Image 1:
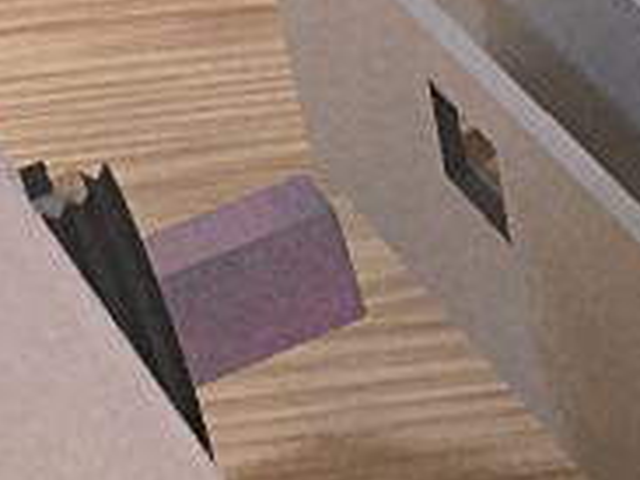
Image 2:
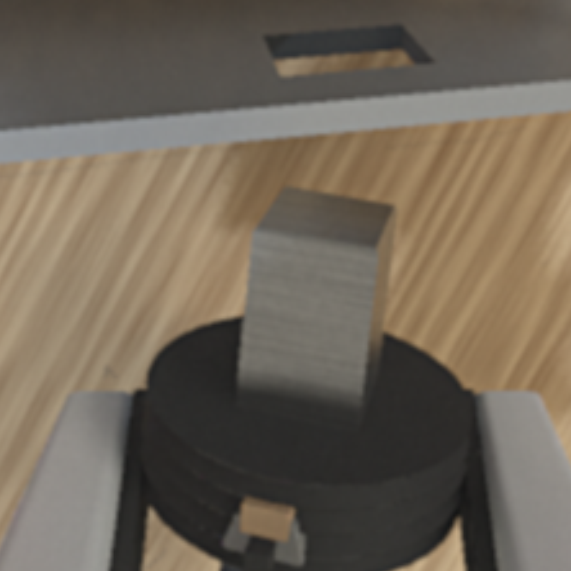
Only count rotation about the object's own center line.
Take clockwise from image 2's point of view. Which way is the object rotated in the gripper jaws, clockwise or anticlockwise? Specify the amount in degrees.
13° clockwise
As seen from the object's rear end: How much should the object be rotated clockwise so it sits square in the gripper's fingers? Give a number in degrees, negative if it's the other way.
13
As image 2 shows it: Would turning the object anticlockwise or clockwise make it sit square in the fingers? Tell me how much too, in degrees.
13° anticlockwise
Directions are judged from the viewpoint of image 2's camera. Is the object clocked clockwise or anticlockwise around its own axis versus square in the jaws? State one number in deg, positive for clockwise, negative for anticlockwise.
13
